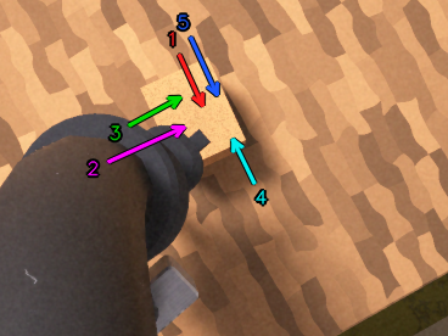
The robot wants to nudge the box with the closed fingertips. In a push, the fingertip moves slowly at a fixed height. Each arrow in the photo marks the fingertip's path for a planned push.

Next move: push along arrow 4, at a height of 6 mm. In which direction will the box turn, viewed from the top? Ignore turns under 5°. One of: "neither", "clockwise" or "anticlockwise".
anticlockwise
